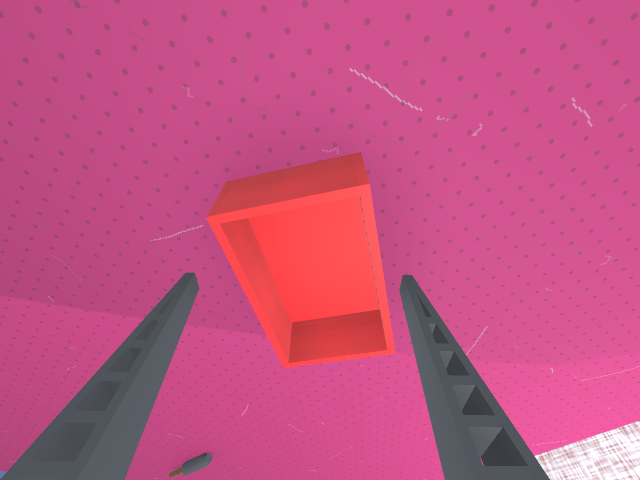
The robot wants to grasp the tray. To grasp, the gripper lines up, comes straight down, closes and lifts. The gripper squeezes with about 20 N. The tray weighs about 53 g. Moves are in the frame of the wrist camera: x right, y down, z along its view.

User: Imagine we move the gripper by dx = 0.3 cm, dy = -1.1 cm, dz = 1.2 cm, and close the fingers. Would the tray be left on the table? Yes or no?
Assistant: No

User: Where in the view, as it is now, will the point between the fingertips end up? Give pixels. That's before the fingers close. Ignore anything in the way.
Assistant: (305, 257)

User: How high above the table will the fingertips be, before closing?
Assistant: 1.1 cm

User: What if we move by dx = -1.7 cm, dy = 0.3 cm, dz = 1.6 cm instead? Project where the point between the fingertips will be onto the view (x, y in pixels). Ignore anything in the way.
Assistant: (269, 283)

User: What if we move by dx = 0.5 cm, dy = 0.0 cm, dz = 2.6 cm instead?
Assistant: (310, 275)
